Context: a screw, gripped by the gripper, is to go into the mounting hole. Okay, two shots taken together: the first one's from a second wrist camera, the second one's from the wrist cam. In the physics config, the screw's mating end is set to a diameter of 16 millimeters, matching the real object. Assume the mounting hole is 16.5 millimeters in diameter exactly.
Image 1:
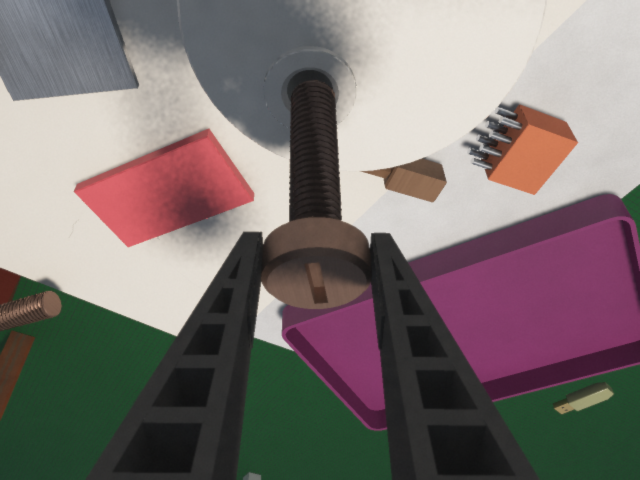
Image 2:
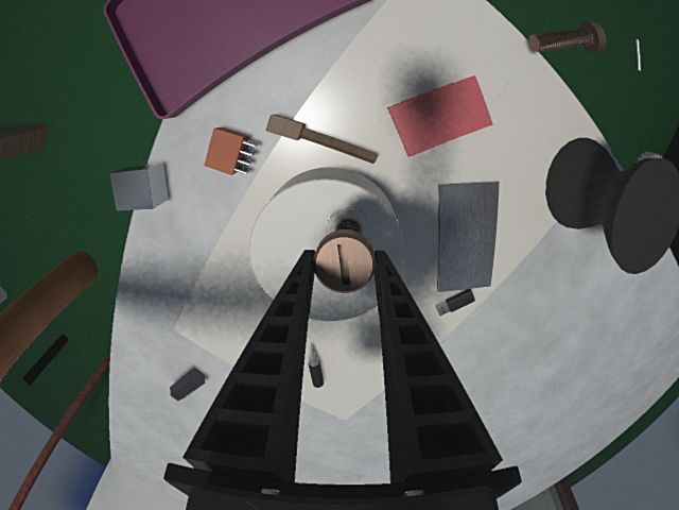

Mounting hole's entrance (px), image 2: (348, 231)
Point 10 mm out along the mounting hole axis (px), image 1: (309, 109)
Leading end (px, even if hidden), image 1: (313, 97)
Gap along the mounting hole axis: 2.2 mm
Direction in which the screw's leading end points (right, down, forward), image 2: [0.02, -0.27, 0.96]
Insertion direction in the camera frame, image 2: [0.01, -0.43, 0.90]
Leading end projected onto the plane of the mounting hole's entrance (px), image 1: (313, 94)

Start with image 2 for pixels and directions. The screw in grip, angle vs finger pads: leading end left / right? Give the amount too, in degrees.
Right, 1°
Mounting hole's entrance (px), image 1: (310, 94)
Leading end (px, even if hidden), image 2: (347, 232)
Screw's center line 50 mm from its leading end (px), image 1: (315, 207)
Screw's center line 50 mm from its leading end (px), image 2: (345, 250)
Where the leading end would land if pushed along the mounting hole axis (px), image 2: (347, 231)
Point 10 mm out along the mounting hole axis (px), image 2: (348, 236)

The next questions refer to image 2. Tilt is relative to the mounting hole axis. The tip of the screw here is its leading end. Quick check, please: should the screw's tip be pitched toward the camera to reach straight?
Yes

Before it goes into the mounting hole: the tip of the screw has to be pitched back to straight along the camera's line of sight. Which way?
Toward the lens

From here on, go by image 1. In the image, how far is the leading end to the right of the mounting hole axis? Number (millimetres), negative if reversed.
1.0

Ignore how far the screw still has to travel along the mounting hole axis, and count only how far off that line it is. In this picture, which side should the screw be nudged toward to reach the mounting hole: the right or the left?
It should be nudged toward the left.
